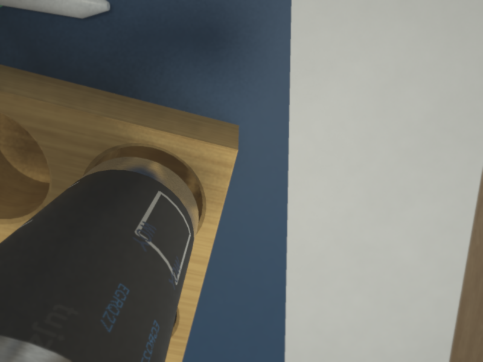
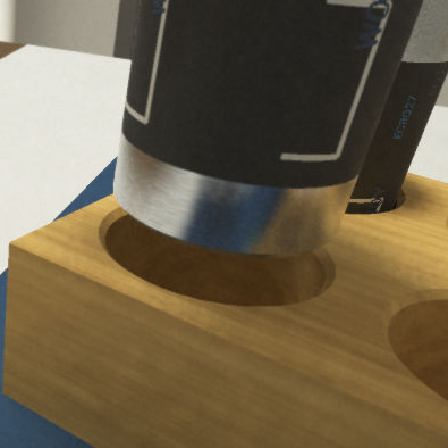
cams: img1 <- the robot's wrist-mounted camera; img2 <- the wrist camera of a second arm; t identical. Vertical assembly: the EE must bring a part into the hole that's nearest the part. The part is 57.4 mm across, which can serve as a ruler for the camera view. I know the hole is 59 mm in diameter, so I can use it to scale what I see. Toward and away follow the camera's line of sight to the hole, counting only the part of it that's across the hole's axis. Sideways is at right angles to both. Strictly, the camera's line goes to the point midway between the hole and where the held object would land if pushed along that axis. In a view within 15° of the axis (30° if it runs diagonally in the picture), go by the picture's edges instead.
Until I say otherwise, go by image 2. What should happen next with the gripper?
It's lined up and straight, so slide it straight in.
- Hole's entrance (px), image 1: (143, 203)
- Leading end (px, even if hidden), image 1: (138, 212)
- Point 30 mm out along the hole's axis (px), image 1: (123, 236)
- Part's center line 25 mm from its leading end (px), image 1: (119, 243)
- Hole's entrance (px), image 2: (214, 244)
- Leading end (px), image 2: (221, 209)
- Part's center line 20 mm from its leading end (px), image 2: (241, 131)
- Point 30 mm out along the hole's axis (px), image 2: (242, 131)
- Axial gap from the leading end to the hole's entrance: 9.9 mm
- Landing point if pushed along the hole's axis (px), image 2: (213, 243)
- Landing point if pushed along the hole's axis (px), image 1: (144, 203)

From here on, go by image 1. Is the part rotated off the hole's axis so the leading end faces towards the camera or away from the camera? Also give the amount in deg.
0.2° towards
